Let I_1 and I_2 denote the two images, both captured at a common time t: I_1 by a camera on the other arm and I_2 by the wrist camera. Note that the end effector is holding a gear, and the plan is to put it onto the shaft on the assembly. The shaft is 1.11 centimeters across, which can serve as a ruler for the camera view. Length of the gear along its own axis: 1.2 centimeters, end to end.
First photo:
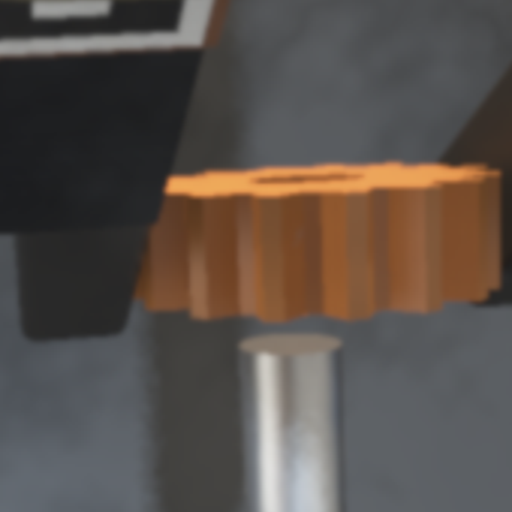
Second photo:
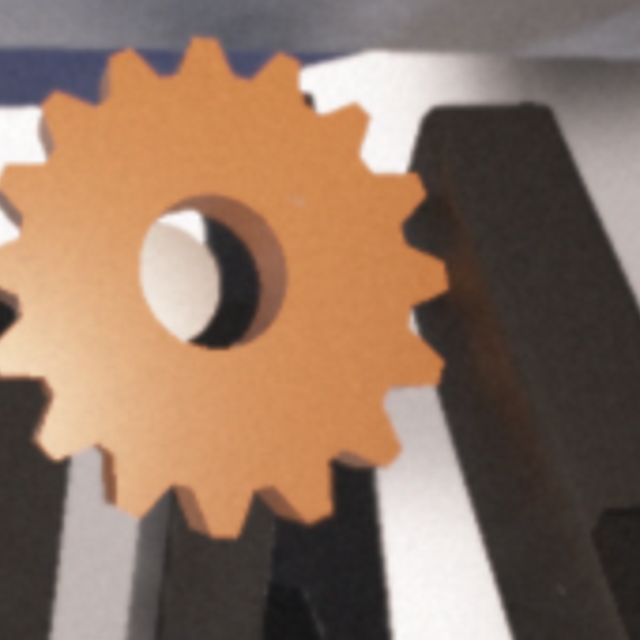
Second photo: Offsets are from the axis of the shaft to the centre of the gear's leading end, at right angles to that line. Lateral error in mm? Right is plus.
2.1 mm

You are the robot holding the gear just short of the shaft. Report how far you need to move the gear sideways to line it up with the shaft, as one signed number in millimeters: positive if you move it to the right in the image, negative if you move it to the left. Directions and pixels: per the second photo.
-2.1 mm

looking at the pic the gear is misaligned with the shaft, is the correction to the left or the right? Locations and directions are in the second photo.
to the left

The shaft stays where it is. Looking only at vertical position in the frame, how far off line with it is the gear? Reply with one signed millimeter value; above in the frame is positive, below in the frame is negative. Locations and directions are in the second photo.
-0.7 mm
